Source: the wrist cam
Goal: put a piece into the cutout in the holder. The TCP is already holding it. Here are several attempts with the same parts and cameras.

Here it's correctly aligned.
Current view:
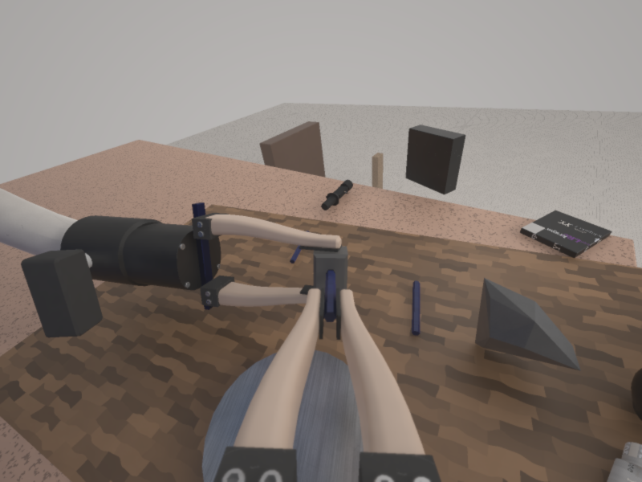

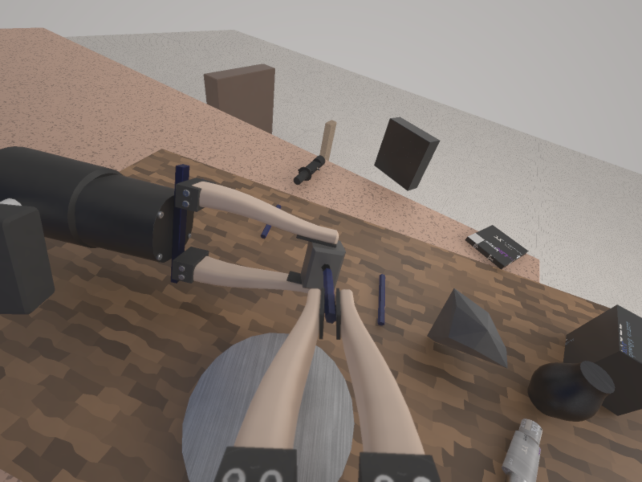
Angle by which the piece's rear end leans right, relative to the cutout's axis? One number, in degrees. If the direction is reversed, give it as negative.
-5.7
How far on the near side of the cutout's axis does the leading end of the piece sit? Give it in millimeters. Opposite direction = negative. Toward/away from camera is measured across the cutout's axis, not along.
-1.3
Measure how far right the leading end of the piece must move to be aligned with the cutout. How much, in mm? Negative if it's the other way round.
-0.2
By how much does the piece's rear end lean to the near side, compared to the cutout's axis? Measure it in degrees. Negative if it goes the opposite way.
9.0
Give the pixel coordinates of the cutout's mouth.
x=325, y=267
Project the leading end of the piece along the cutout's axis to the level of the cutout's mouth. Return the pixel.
x=326, y=269
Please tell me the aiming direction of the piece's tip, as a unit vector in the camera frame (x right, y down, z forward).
[-0.01, -0.30, 0.95]

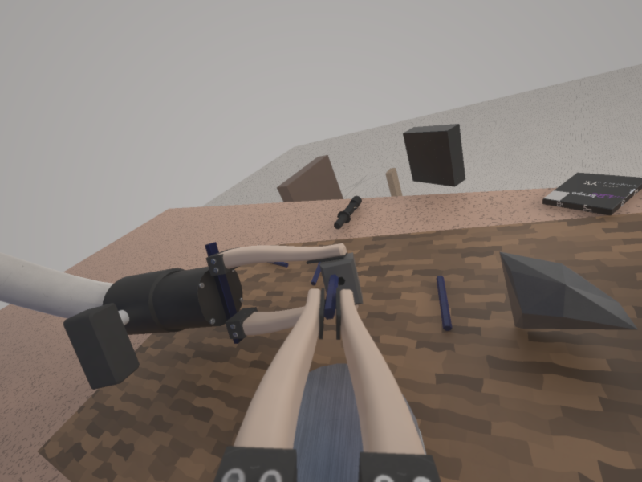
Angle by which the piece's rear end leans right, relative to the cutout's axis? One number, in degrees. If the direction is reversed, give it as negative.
1.2
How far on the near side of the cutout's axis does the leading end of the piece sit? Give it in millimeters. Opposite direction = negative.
1.3
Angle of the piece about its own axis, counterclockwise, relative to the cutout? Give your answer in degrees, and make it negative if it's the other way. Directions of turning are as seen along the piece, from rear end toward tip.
-0.7
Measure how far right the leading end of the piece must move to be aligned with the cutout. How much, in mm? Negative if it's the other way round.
5.4
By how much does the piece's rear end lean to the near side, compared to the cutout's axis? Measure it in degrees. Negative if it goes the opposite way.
-0.2
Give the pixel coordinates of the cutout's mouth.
x=340, y=281
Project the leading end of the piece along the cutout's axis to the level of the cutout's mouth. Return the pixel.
x=333, y=278
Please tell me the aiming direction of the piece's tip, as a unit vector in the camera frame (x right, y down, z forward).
[0.09, -0.18, 0.98]

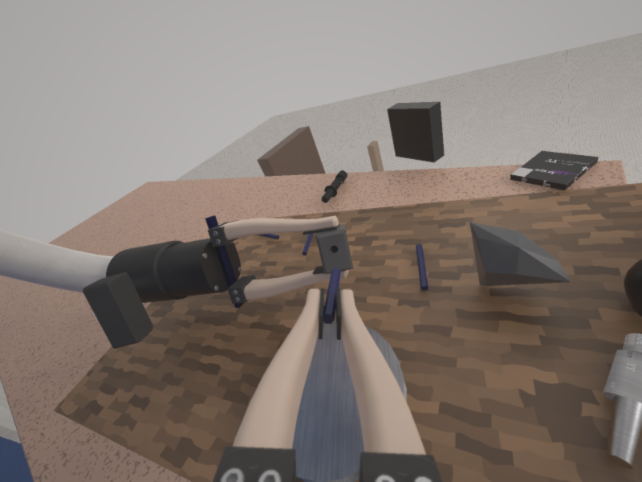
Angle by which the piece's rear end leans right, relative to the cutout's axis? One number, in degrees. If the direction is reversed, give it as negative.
-4.9
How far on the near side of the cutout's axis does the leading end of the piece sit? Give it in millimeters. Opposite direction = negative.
-7.4
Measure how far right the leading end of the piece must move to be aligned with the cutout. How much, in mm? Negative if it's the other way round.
-1.1
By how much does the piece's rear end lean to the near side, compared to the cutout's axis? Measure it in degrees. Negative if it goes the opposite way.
-2.9
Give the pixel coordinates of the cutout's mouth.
x=334, y=249
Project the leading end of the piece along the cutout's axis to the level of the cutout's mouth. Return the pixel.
x=335, y=257
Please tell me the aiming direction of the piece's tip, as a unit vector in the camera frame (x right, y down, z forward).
[0.12, -0.32, 0.94]

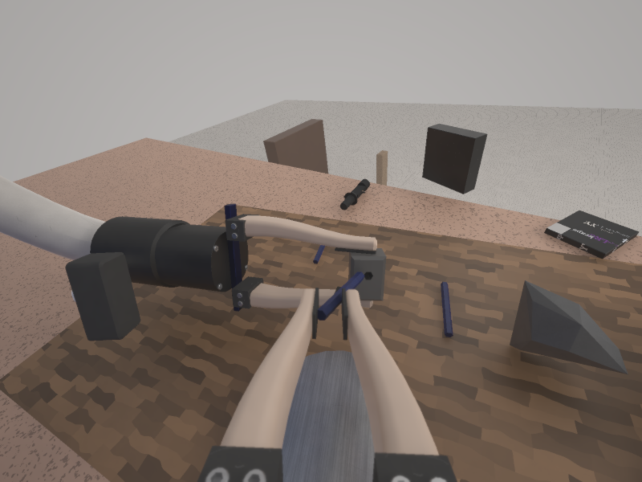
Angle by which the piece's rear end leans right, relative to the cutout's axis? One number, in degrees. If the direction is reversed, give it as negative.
-25.0
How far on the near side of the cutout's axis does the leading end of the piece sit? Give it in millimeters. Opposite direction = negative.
3.5
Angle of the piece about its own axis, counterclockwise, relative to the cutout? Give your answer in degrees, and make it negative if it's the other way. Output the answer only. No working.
12.9
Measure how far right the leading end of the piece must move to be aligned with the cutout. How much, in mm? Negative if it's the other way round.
5.8
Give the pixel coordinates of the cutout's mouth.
x=368, y=275
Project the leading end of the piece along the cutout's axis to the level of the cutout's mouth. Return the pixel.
x=359, y=273
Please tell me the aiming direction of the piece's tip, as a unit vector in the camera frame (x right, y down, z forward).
[0.47, -0.25, 0.84]
